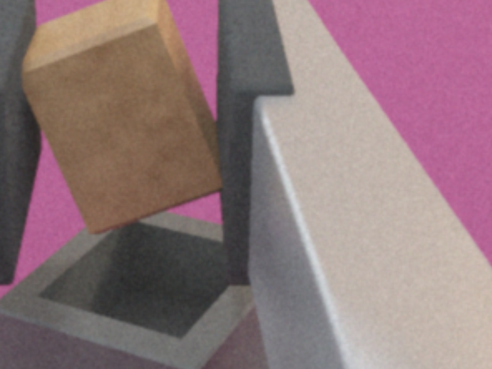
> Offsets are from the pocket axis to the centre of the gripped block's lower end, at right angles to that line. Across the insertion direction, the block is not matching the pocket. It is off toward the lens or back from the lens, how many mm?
Back from the lens, 3 mm.

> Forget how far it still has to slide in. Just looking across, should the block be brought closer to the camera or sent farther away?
closer

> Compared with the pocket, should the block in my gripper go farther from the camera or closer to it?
It should go closer to the camera.

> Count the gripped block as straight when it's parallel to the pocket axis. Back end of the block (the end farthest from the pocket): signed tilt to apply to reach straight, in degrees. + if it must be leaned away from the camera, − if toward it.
-5°

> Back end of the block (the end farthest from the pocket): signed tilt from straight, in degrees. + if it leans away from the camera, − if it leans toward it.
5°

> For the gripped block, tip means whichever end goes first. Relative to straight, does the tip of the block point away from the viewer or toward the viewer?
toward

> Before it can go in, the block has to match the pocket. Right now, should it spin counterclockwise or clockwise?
clockwise

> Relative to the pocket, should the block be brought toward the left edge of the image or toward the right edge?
It should be brought toward the left edge.

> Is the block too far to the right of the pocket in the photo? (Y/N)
Y

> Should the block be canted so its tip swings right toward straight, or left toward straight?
Left
